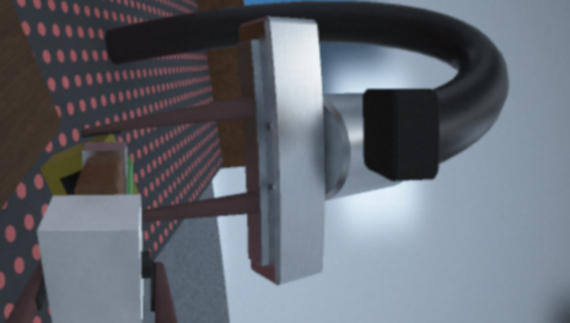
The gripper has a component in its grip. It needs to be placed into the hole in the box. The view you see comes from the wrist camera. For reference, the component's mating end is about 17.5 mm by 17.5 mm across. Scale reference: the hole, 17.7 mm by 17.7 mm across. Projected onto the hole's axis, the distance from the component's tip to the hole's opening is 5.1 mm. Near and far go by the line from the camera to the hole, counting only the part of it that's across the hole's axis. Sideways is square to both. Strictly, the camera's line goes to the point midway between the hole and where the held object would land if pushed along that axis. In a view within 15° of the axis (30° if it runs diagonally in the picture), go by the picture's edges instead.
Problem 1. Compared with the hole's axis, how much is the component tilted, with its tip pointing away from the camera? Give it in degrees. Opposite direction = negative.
-3.0
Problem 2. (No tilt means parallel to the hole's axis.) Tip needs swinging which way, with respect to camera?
Away from the camera.
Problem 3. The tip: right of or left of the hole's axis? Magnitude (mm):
9.5 mm right
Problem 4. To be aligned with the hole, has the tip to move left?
yes
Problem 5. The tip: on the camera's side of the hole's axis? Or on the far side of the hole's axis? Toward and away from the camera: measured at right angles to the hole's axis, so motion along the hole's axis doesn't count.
camera's side
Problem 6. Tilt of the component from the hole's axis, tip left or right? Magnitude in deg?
4.9° left
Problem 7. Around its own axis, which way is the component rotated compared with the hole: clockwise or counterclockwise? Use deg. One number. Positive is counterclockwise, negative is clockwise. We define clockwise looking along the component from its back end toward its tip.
-21.5
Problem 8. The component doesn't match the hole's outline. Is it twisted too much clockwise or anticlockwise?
clockwise
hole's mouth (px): (83, 188)
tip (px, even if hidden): (113, 174)
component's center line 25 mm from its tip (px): (108, 198)
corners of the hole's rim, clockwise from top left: (59, 178), (92, 165), (107, 198), (74, 210)
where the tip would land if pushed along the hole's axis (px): (115, 171)
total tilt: 5.7°
